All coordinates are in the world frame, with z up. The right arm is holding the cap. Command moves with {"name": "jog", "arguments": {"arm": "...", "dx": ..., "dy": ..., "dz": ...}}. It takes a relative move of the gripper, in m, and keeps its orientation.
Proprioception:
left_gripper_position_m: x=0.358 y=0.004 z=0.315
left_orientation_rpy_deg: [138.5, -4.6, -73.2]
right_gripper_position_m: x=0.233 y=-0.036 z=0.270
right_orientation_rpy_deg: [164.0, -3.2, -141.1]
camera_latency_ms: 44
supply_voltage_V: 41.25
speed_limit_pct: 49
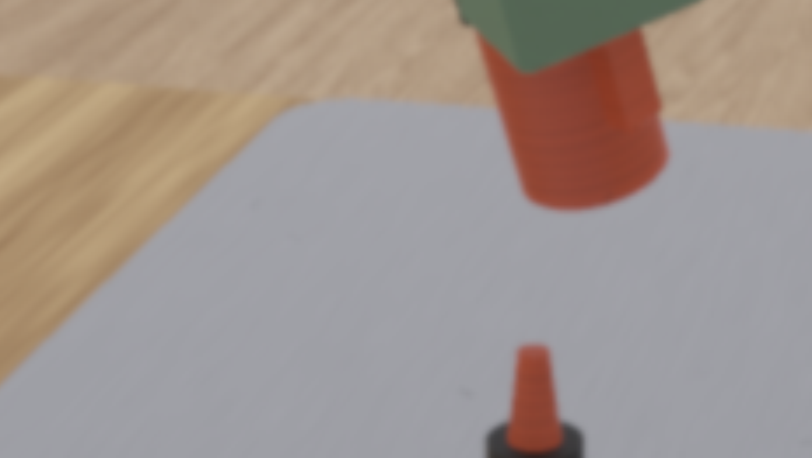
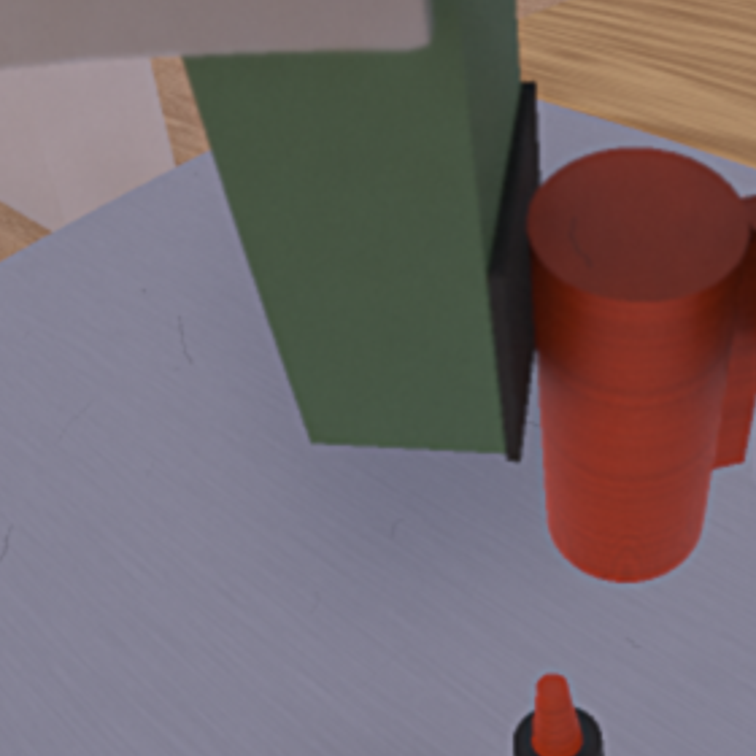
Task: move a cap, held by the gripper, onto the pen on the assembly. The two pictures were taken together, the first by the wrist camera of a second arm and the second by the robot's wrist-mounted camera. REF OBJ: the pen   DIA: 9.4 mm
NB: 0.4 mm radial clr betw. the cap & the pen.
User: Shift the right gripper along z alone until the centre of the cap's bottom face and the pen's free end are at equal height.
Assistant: {"name": "jog", "arguments": {"arm": "right", "dx": 0.000, "dy": 0.000, "dz": -0.018}}
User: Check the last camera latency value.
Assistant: 44 ms
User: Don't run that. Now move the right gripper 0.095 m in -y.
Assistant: {"name": "jog", "arguments": {"arm": "right", "dx": 0.000, "dy": -0.095, "dz": 0.000}}
